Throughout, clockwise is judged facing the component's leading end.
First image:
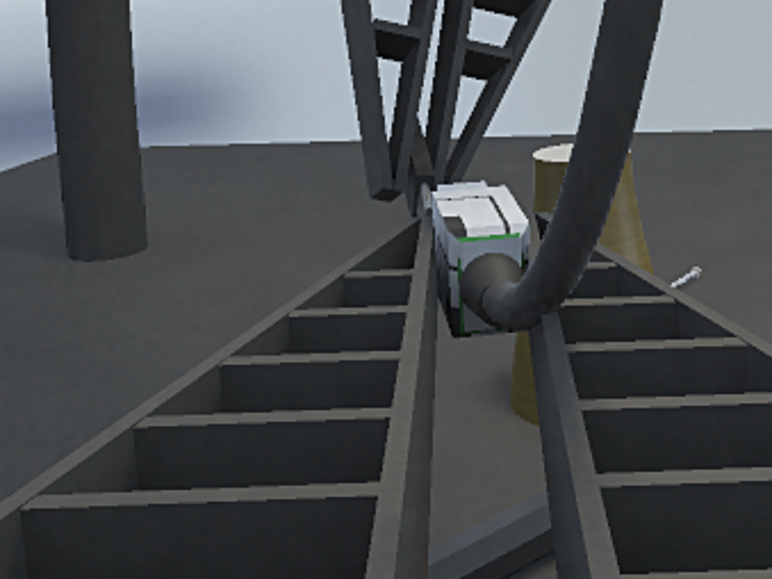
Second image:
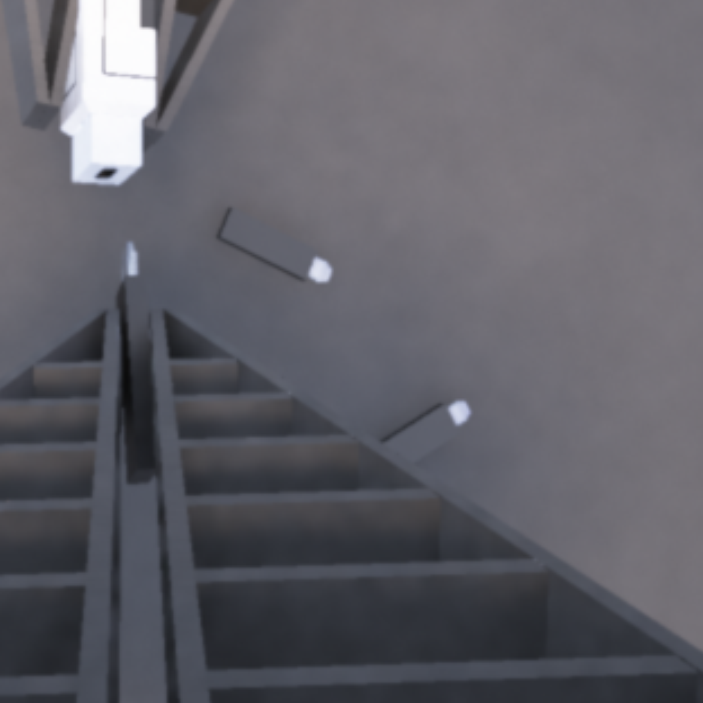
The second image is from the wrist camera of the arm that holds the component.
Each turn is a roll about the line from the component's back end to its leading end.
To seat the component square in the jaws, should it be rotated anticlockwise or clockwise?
Clockwise
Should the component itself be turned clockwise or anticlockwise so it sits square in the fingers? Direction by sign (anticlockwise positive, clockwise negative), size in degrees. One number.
-10
